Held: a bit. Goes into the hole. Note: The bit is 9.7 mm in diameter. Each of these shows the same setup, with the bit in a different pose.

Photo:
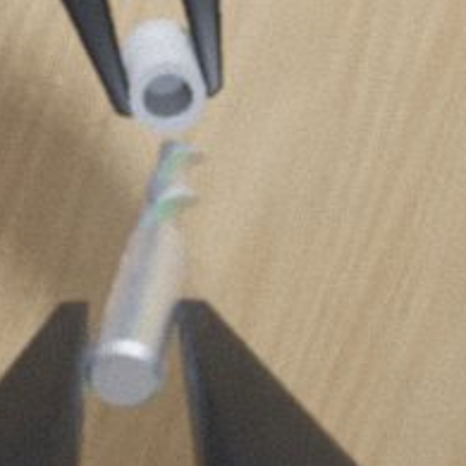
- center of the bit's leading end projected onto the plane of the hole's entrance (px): (177, 119)

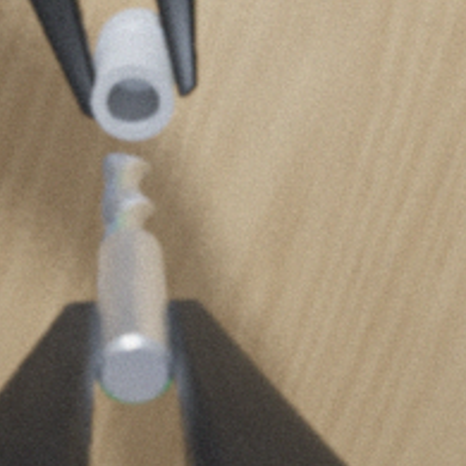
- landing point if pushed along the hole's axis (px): (128, 151)

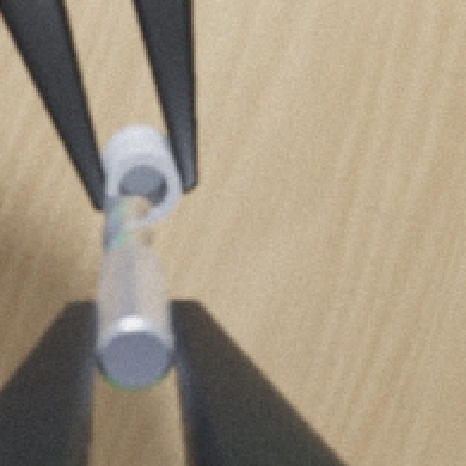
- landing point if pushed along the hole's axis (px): (125, 184)

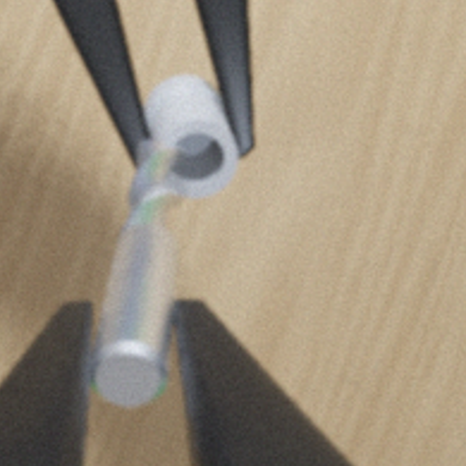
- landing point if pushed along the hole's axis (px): (161, 150)

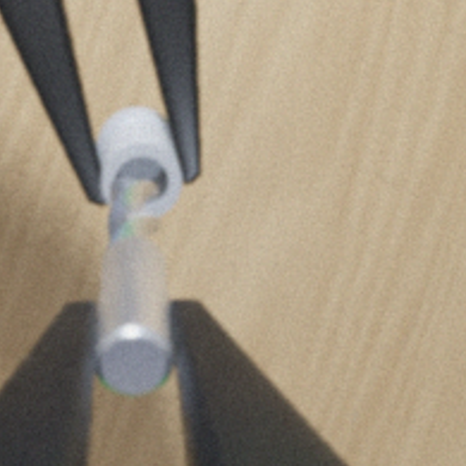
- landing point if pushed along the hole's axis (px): (133, 182)

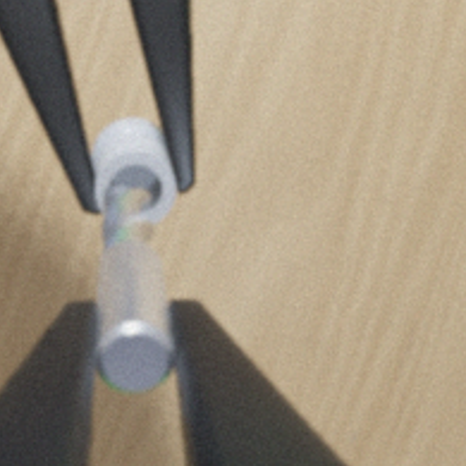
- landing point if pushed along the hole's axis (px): (126, 192)
